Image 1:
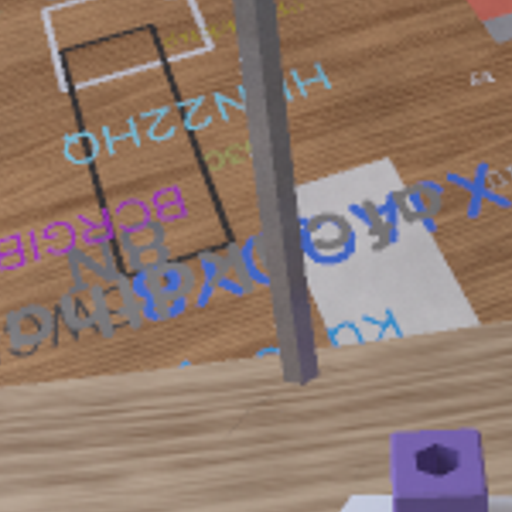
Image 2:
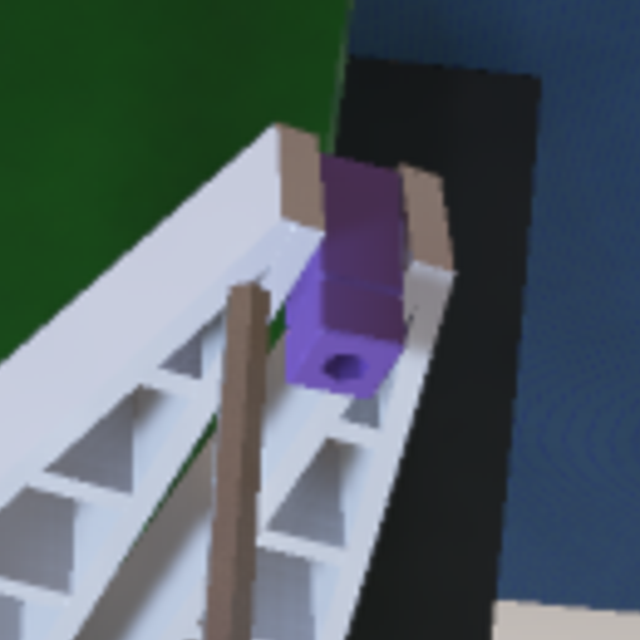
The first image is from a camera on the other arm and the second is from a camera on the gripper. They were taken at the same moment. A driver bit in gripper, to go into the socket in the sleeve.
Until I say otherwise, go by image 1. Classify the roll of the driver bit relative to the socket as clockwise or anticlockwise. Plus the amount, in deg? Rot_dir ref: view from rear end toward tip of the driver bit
Can't tell exactly from this view: somewhere between 3.0 degrees anticlockwise and 31.0 degrees anticlockwise. A closer look or another angle would help.
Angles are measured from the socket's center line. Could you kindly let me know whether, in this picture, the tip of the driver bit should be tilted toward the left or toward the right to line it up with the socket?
The tip should be tilted toward the left.
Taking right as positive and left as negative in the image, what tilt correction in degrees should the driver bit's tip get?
-1.9°
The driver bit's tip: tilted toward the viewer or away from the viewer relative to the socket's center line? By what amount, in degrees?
away, 0.3 degrees
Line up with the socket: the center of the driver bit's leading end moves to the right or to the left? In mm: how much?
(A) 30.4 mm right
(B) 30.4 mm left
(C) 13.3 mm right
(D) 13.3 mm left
C
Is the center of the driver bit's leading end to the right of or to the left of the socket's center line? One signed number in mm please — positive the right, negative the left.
-13.3
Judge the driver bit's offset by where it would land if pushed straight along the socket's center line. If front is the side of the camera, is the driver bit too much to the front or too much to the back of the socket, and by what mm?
Too much to the back, 11.7 mm.
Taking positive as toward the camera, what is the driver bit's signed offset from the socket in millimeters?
-11.7 mm
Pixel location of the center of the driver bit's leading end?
[300, 374]
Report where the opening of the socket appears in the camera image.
[437, 460]
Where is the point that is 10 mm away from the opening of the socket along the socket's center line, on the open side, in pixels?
[435, 382]
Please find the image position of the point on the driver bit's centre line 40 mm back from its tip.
[256, 20]
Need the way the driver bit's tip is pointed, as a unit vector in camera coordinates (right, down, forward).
[0.02, 0.90, 0.43]
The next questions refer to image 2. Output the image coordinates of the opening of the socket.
[345, 367]
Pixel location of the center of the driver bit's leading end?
[248, 293]
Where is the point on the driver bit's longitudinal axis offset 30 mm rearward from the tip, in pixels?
[229, 585]
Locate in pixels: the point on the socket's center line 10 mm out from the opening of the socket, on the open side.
[347, 453]
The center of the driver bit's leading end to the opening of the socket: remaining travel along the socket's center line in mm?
2.6 mm
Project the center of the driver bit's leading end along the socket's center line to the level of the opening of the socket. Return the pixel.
[249, 270]
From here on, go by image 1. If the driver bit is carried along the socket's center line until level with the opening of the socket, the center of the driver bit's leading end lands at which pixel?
[302, 393]
